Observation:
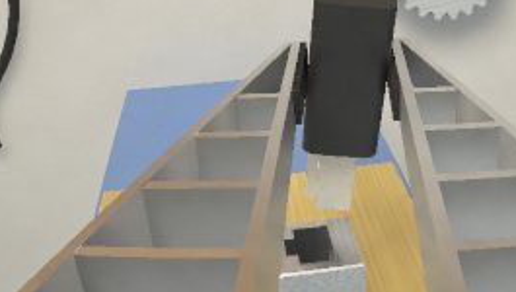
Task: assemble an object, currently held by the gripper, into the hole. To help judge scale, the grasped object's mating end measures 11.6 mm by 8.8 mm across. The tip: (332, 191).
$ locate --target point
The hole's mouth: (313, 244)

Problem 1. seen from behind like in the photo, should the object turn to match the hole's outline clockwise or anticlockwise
anticlockwise

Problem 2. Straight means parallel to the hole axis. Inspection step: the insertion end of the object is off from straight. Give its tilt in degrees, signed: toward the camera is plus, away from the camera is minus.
-10°

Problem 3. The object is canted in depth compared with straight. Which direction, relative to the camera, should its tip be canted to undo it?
Toward the camera

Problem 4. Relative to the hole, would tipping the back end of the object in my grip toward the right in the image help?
No

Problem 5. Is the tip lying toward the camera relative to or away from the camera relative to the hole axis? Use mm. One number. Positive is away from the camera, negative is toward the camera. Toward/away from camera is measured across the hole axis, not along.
5.6

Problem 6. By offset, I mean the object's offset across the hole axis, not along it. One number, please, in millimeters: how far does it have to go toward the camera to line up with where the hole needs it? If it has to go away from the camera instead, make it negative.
+5.6 mm
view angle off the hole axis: 55°
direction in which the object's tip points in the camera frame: [-0.11, 0.87, 0.47]
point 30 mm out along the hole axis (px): (303, 106)

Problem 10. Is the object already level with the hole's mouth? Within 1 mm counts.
no
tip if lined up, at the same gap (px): (311, 207)
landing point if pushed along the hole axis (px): (334, 227)
